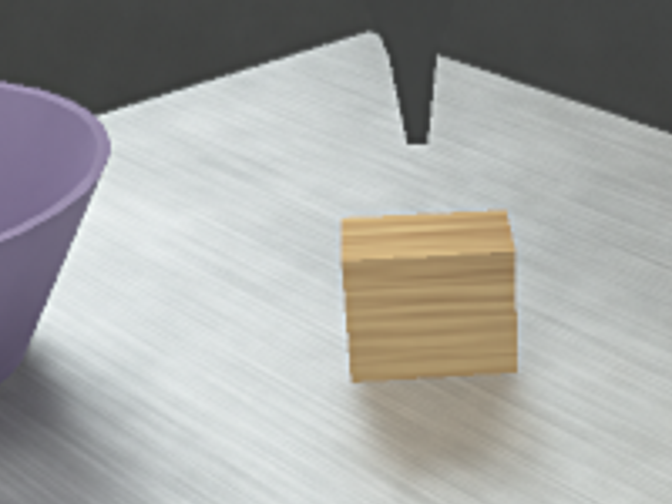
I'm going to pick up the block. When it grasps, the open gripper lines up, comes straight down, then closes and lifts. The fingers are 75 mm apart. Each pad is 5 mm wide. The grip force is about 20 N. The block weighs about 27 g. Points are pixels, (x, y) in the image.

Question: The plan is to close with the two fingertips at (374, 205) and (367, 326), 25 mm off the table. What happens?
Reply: It's held firmly, and lifts cleanly.
